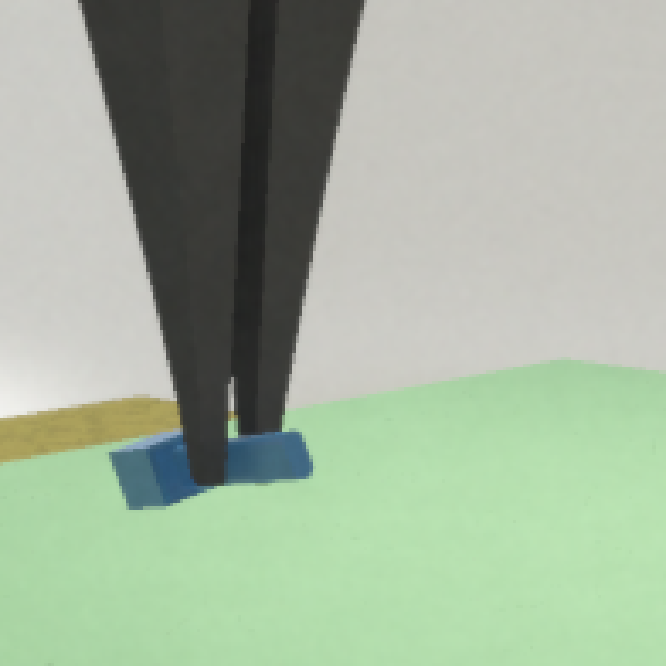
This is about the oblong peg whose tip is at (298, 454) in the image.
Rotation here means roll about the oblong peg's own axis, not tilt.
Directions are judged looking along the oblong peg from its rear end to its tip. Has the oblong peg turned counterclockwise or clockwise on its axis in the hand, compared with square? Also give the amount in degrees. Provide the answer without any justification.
19° clockwise
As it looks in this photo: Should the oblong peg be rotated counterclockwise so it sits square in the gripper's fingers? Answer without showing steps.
No
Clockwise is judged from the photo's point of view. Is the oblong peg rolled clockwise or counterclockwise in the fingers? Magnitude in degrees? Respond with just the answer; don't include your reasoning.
19° counterclockwise
